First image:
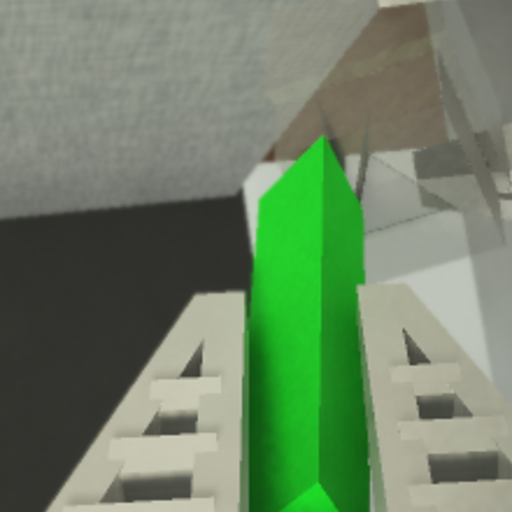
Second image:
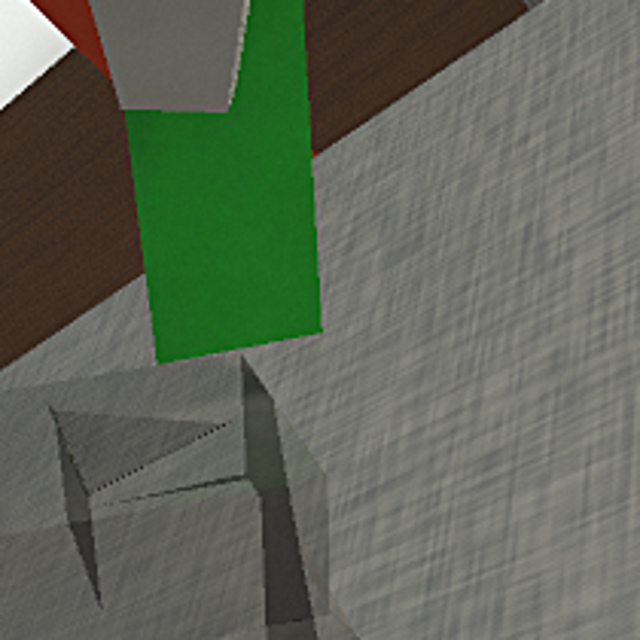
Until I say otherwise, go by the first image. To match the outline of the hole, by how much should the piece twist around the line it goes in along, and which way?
Anticlockwise, 31°.

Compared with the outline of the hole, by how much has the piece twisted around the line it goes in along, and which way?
Clockwise, 31°.

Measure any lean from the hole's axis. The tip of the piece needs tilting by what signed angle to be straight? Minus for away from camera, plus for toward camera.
-2°

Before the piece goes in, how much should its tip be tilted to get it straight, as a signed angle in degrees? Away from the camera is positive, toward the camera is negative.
+2°

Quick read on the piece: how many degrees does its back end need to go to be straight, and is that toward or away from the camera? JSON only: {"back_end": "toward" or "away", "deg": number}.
{"back_end": "toward", "deg": 2}

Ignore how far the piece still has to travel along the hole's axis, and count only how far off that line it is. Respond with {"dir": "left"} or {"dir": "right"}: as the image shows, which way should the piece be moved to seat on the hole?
{"dir": "right"}

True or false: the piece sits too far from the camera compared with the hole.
False

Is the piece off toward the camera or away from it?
toward
